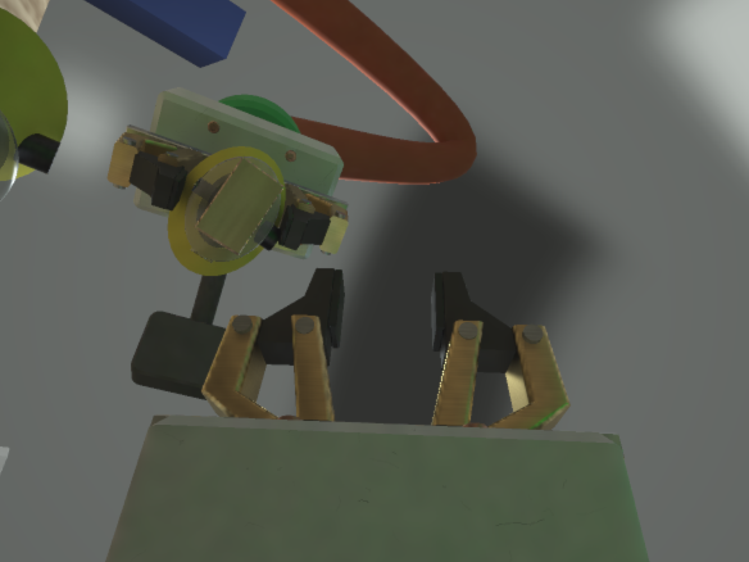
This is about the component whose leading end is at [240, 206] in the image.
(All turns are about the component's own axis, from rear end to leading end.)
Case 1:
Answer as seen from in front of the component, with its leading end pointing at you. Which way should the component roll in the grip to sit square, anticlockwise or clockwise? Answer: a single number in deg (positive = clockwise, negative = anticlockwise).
-16.5

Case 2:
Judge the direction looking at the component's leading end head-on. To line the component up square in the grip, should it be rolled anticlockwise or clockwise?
anticlockwise

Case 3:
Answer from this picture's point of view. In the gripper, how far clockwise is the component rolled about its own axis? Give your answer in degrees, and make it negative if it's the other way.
16.5

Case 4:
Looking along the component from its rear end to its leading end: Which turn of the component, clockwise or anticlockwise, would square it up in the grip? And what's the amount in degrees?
clockwise, 16.5°
